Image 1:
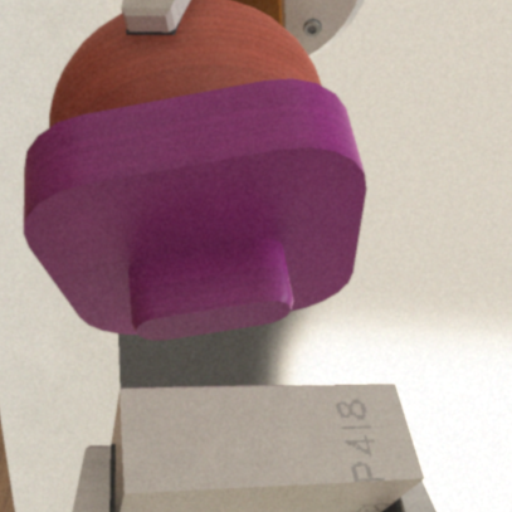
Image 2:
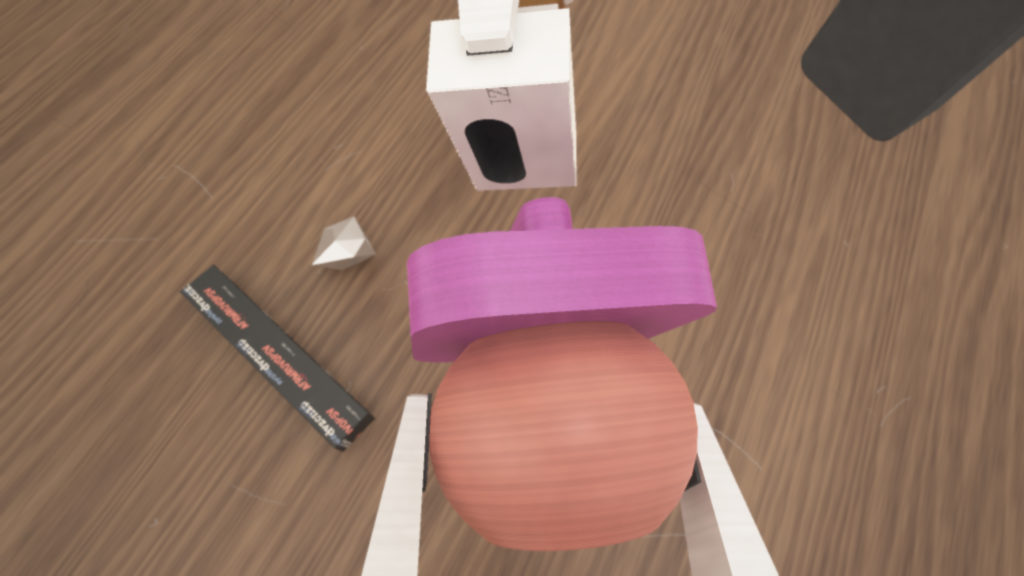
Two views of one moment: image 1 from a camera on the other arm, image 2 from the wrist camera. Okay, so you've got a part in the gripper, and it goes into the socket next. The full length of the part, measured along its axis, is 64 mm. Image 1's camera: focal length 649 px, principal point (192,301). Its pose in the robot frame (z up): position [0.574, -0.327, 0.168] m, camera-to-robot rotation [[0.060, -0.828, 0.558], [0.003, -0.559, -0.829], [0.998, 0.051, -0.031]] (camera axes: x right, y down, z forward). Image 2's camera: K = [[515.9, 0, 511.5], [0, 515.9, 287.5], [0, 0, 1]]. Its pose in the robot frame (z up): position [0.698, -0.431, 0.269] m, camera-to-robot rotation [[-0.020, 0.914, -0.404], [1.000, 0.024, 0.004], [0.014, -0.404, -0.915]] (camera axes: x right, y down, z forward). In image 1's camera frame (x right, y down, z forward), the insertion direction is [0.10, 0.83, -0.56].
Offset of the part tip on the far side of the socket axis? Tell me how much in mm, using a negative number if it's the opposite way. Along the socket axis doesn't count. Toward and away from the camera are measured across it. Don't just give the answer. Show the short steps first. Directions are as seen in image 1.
Image 1: tip at (213,321), socket at (219,431)
Image 2: tip at (534,223), socket at (497,155)
Let g be the gap along the axis, d the offset away from image 1's camera, and s the offset to the right in image 1
s ≈ 1.6 mm
In image 1 it looks 19.5 mm out along the axis: 0.93 g - 0.38 d = 19.5
In image 2 it looks 8.9 mm across the axis (right is positive): -1.0 d + 0.06 s = 8.9
Solving: g = 17.4 mm, d = -8.8 mm
Answer: -8.8

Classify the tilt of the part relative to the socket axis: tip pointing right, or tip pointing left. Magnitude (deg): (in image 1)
0 degrees

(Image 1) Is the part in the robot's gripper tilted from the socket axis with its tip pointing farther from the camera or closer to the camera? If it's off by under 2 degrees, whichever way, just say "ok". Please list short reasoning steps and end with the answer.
Tip at (213,321)
50 mm back along its center line: (185,111)
If it were straight, that would be at (186,132)
The difference has a component of 21.9 px closer to the camera
At about 3.58 px/mm, that's 21.9 / 3.58 = 6.1 mm
Its tail end leans asin(6.1 / 50) = 7° that way, so its tip points farther from the camera
Answer: farther

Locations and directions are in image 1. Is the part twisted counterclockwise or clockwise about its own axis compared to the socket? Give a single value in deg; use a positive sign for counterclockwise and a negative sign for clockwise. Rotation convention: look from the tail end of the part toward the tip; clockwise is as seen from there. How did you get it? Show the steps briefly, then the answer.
Across its tip, its midline runs from (138,333) to (289,309)
Matched to the socket, that would run from (136,323) to (286,319)
So it's rolled about 18° clockwise
Answer: -18
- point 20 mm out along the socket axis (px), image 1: (206,335)
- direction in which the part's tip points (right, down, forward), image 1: [0.11, 0.89, -0.45]
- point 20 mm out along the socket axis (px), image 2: (495,234)
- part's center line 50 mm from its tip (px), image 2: (561,452)
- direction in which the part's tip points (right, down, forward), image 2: [-0.10, -0.96, 0.24]
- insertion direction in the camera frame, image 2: [0.02, -0.97, 0.25]
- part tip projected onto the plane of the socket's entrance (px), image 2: (535,154)
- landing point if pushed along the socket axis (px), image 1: (225,410)

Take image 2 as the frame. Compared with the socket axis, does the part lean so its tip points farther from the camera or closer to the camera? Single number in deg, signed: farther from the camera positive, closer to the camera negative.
0
